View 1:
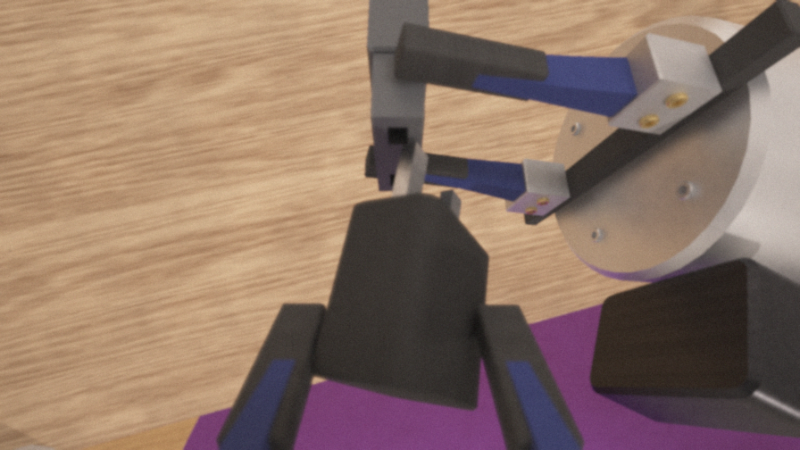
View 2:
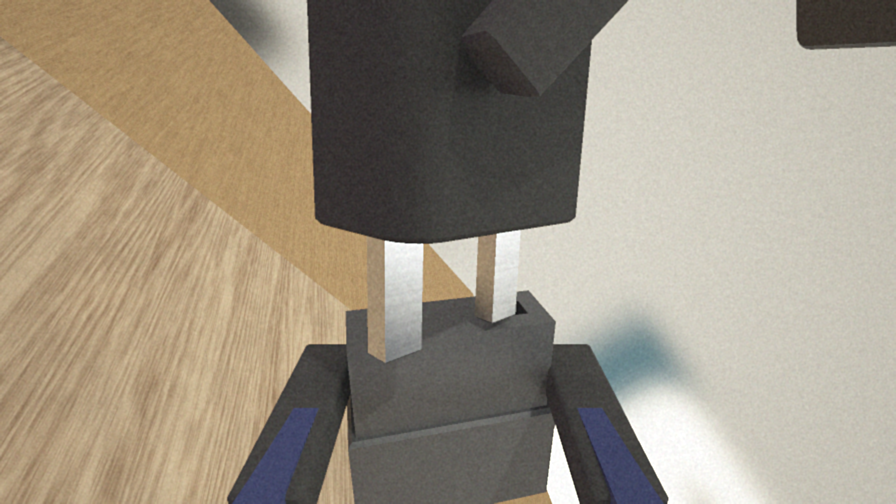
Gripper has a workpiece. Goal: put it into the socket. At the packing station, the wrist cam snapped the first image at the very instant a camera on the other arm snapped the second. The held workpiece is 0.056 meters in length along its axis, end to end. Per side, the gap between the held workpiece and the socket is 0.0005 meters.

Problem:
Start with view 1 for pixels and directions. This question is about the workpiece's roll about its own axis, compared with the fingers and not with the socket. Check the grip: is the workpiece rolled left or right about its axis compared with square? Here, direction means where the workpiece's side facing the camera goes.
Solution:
Left
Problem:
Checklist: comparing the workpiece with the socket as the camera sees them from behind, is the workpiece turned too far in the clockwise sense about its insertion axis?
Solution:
No
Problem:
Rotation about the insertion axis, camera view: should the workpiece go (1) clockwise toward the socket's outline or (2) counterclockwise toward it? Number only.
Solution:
1
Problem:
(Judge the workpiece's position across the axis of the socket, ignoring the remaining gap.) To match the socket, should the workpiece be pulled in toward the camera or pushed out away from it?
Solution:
Pulled in
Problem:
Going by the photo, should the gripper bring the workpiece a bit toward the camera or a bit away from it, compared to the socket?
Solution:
A bit toward the camera, 2.5 mm.
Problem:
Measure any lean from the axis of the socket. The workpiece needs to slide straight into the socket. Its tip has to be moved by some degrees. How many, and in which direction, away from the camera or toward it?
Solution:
4 degrees, toward the camera.
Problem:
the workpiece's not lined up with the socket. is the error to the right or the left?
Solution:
to the right
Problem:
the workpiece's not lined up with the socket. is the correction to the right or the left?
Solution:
to the left
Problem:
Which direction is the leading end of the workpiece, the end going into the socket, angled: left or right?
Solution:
right
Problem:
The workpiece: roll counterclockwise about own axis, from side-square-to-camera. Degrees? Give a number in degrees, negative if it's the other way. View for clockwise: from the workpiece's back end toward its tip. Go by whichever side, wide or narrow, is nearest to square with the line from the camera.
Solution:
31
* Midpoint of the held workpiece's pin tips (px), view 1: (435, 173)
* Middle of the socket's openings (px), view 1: (398, 160)
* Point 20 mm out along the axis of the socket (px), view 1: (397, 229)
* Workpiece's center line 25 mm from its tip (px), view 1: (421, 258)
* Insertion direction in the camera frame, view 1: [0.01, -0.92, 0.38]
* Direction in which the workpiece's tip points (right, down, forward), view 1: [0.17, -0.88, 0.44]
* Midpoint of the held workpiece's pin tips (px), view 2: (450, 333)
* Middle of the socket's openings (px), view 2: (448, 316)
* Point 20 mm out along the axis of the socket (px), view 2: (448, 211)
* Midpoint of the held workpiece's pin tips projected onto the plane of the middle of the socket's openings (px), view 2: (450, 349)
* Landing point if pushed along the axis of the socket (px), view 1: (434, 164)
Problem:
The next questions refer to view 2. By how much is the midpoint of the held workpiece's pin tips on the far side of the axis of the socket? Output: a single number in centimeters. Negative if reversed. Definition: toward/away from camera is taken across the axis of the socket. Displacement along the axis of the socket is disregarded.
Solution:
-1.03
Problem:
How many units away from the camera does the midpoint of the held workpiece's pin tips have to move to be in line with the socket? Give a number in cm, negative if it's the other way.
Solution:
1.03
